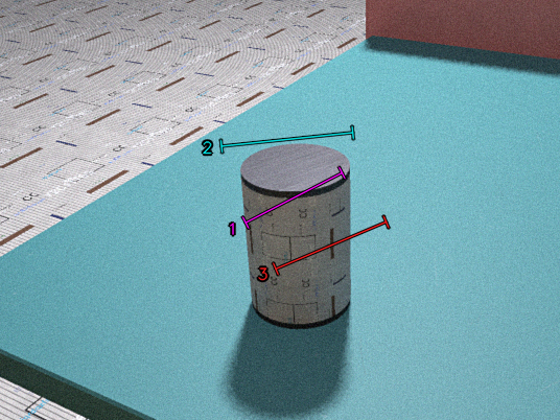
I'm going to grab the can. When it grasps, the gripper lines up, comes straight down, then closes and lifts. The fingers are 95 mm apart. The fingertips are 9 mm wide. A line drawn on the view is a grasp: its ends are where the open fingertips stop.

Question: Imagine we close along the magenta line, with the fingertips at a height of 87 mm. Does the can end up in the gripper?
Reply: Yes.
